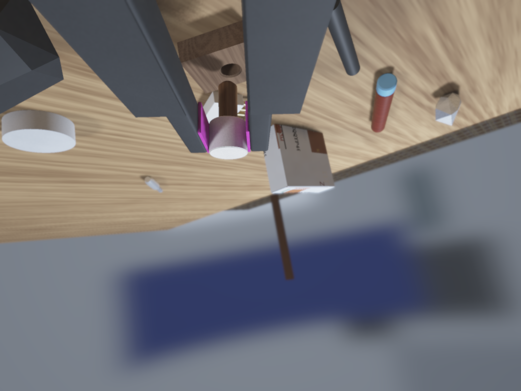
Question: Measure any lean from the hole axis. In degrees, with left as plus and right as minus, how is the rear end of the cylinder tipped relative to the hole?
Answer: +8°
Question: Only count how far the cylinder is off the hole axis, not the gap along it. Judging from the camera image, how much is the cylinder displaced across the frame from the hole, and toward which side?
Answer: 3.0 mm toward the left
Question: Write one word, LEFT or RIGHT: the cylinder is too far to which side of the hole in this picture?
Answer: LEFT
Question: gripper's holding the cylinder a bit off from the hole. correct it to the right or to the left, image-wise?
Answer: to the right
